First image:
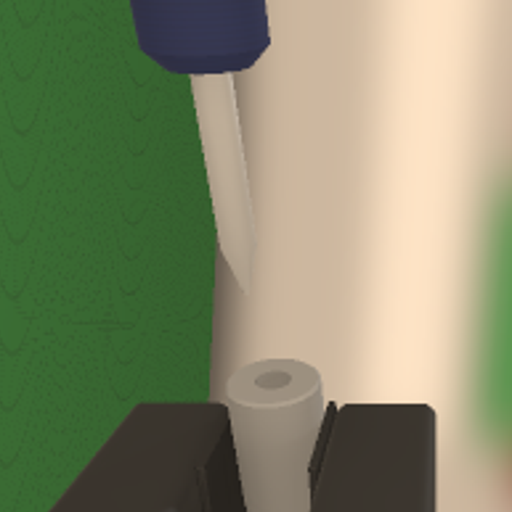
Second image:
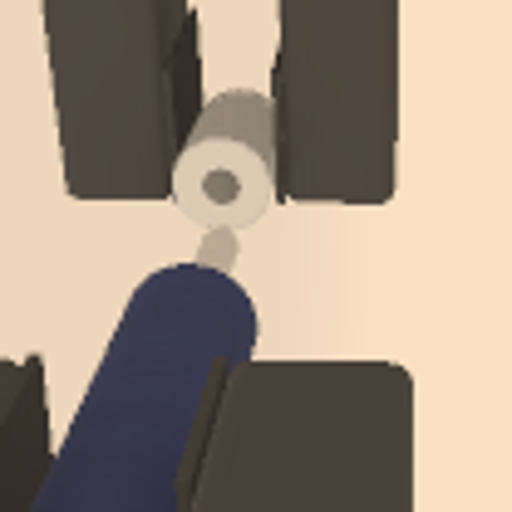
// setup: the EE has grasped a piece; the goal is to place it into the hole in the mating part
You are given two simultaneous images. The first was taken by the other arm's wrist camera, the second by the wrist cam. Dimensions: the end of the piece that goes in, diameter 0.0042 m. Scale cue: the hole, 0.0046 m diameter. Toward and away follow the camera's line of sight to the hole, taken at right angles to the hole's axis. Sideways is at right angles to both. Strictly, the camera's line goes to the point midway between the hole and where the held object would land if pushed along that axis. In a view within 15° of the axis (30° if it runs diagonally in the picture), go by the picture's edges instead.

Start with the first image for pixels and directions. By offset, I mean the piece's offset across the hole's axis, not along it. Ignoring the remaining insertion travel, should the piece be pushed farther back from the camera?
No.
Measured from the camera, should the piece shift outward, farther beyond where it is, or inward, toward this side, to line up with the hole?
Inward
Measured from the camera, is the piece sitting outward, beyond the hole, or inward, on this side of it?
Outward
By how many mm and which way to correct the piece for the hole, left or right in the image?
1.8 mm right
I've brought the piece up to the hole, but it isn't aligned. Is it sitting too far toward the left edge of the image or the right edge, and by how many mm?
The left edge, 1.8 mm
